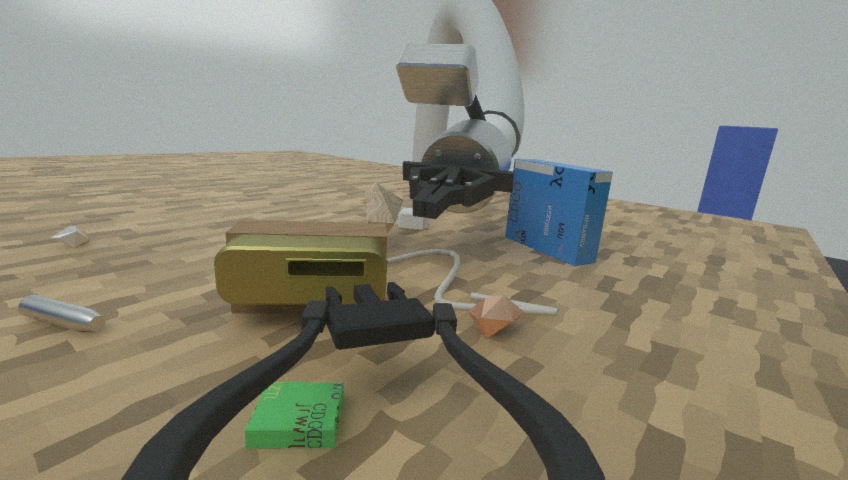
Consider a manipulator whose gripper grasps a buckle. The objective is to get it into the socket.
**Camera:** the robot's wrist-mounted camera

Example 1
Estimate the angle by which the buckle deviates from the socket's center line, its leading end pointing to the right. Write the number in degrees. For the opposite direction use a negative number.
-16
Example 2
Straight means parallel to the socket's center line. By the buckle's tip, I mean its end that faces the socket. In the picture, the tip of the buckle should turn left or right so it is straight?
right
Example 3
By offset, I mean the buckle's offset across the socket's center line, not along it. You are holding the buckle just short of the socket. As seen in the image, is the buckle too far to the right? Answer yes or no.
Yes
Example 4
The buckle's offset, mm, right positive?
18.2 mm
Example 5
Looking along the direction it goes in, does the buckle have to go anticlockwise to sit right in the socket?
Yes
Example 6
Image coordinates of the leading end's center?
(361, 290)
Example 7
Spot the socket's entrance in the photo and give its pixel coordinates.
(326, 268)
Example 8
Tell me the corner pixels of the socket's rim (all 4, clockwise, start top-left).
(287, 260), (364, 262), (363, 276), (288, 275)
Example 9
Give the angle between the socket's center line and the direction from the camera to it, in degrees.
21
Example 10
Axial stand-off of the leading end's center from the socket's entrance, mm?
23.3 mm
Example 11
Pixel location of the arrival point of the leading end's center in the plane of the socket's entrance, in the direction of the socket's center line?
(361, 272)
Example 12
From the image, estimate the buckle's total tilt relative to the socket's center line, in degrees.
16
